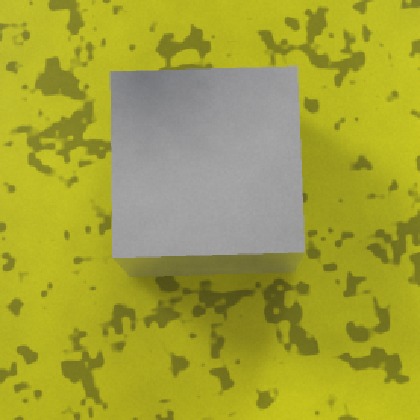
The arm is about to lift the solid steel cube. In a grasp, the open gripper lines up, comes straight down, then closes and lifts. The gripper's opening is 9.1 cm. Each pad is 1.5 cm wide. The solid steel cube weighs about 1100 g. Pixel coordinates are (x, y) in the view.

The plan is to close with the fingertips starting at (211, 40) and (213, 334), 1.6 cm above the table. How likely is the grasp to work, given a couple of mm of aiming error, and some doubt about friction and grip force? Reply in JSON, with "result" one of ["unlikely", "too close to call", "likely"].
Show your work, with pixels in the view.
Way in: clear.
The fingers overlap it by 3.6 cm from their tips.
Width at the pads: 5.2 cm
Once gripped, the pads press on it head-on.
Weight: about 1100 g
Center of mass: (208, 178), 0.1 cm horizontally from the middle of where it's gripped
The pads can hold that.
Answer: {"result": "likely"}
